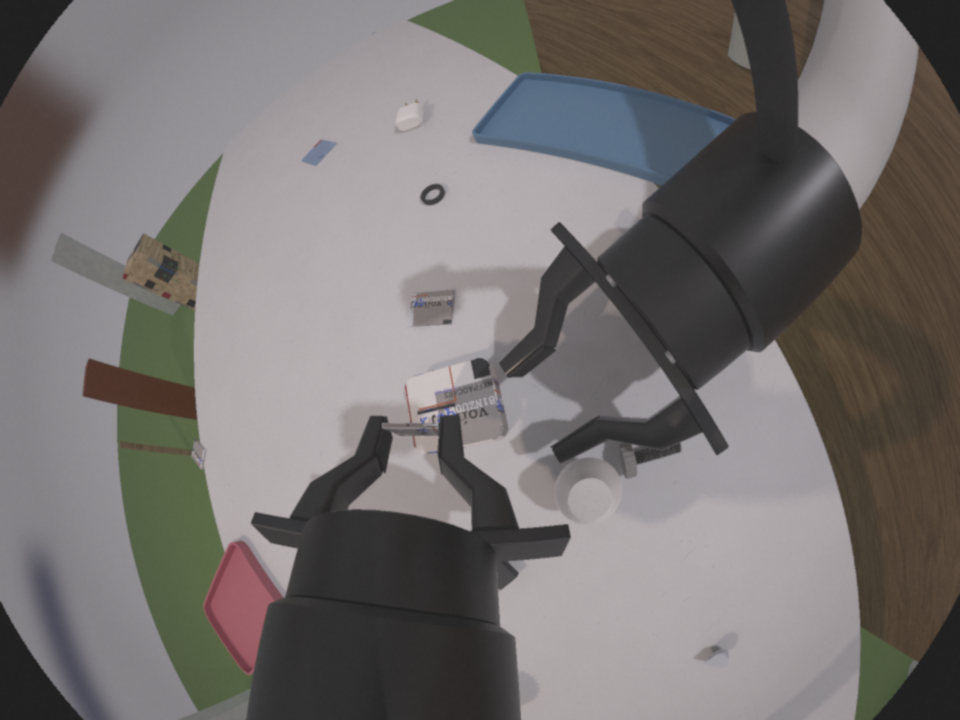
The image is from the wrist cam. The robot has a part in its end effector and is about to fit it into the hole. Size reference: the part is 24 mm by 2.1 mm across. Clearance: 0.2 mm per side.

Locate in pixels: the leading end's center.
[423, 434]
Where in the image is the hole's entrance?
[435, 408]
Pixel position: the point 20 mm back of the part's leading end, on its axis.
[415, 429]
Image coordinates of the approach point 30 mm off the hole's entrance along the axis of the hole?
[411, 402]
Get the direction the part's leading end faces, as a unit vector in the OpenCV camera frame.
[0.02, 0.34, 0.94]
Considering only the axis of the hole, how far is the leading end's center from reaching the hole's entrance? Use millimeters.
21.0 mm
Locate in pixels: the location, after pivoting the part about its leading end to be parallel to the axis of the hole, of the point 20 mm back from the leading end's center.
[404, 432]
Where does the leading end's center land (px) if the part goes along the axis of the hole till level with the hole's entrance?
[439, 435]
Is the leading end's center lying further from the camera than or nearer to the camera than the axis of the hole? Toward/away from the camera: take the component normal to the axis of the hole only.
Nearer
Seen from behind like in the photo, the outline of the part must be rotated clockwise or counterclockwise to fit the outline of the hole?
counterclockwise
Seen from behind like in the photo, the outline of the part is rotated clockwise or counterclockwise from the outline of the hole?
clockwise
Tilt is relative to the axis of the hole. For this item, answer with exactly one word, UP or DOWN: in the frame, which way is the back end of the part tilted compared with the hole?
UP
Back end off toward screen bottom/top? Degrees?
Toward screen top, 7°
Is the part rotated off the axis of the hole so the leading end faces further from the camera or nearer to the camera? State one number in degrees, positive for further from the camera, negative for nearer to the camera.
15
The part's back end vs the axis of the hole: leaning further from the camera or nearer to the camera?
Nearer
